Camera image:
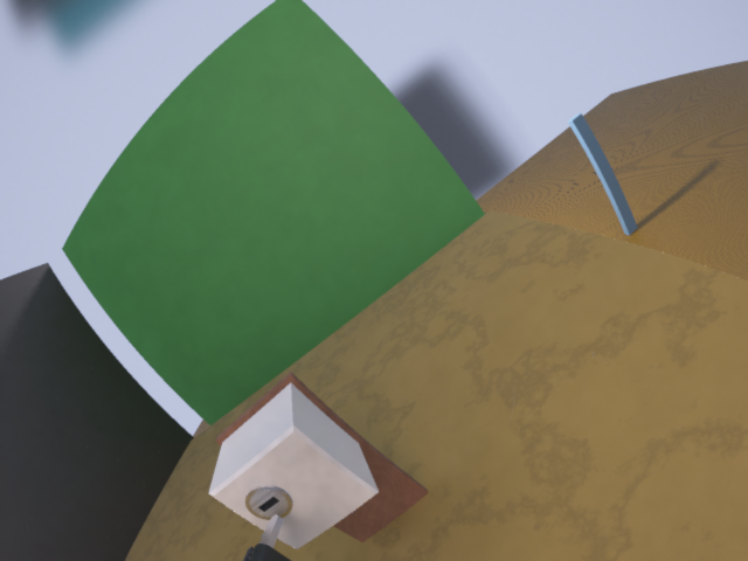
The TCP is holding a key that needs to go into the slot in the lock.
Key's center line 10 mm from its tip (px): (269, 534)
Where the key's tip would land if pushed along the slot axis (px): (276, 513)
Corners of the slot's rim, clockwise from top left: (257, 507), (273, 496), (280, 500), (264, 512)
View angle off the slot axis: 42.6 deg
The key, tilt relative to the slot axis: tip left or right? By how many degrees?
Right, 14.8 deg
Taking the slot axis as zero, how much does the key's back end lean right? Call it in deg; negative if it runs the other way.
-14.8
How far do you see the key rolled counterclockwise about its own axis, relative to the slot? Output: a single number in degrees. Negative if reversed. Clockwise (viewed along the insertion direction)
5.9
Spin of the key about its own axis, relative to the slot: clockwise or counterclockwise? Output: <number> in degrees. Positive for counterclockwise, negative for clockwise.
5.9
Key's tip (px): (276, 517)
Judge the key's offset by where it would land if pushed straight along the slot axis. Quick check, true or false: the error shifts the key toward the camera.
False
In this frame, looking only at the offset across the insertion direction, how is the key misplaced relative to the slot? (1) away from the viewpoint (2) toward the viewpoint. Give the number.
1
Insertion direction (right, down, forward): [-0.25, -0.08, 0.97]
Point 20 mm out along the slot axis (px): (268, 543)
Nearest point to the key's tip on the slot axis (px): (268, 508)
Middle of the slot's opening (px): (268, 504)
